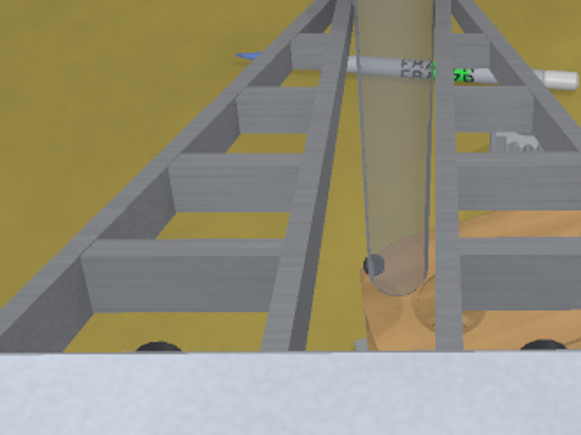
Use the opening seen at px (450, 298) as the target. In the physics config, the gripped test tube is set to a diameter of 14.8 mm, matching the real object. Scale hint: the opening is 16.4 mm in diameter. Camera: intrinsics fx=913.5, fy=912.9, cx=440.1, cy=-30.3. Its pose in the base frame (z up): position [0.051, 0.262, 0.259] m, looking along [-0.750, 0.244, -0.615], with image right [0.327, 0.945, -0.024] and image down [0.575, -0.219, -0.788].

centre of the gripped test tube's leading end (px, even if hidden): (398, 270)
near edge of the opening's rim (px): (451, 329)
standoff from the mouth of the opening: 9.1 mm
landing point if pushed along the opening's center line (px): (399, 289)

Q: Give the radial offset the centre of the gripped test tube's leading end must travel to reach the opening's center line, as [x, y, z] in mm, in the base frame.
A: [6.7, 11.4, -0.5]

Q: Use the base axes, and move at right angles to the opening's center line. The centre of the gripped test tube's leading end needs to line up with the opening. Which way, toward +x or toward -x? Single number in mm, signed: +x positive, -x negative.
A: 6.7

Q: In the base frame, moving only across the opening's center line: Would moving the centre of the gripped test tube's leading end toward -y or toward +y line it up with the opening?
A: +y

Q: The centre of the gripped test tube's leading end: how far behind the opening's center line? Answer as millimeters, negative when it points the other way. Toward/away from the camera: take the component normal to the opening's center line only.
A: 3.0

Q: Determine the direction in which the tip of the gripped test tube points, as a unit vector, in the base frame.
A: [-0.09, -0.02, -1.00]

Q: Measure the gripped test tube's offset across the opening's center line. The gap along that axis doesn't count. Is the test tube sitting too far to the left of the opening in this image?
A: Yes

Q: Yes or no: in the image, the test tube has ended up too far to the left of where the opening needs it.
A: Yes

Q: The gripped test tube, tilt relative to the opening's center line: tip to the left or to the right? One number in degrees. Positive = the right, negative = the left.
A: -1

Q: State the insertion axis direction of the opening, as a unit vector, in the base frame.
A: [-0.07, 0.00, -1.00]
